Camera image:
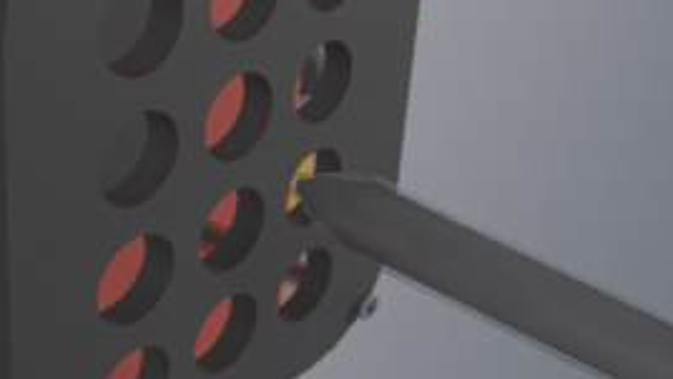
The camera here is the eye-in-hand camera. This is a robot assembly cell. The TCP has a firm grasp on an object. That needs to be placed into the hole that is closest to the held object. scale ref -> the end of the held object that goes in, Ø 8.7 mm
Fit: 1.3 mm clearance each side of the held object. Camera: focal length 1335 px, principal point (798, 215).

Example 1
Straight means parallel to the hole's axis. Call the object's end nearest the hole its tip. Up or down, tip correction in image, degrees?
Down 3°

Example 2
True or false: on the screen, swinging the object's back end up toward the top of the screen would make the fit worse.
False

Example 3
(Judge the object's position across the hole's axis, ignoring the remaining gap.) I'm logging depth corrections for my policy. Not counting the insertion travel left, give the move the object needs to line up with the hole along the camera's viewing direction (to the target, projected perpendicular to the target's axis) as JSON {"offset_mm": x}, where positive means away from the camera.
{"offset_mm": -2.1}

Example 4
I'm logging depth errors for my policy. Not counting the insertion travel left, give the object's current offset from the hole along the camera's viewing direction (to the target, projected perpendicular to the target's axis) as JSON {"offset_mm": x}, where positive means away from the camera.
{"offset_mm": 2.1}

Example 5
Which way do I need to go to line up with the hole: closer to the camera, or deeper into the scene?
Closer to the camera.

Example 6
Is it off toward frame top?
Yes

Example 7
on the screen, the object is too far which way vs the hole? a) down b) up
b
